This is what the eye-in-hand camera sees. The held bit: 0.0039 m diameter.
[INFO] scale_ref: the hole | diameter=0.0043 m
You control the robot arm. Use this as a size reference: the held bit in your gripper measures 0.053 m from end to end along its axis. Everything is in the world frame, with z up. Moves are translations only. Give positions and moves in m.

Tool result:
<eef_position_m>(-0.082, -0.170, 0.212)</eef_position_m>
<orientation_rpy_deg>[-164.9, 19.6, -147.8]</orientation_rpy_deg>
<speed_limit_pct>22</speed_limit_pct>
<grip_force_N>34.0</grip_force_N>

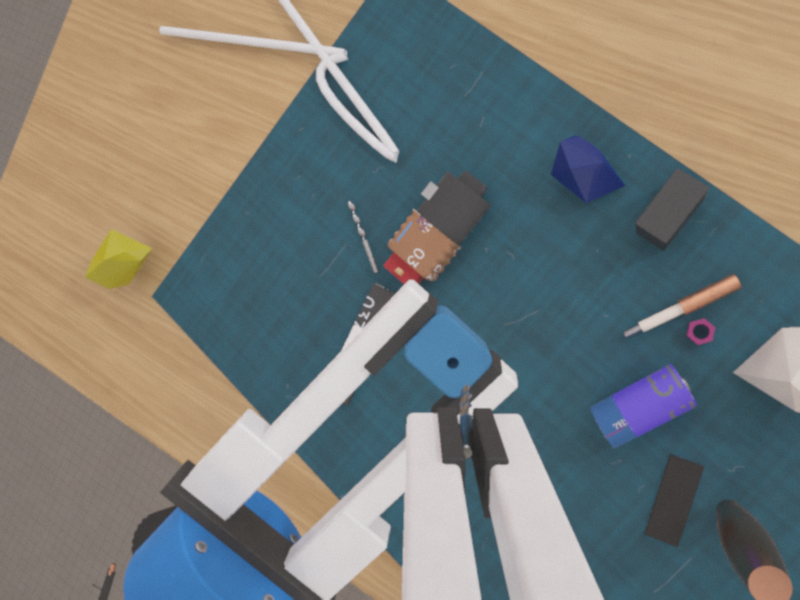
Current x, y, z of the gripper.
(-0.082, -0.170, 0.212)

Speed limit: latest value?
22%
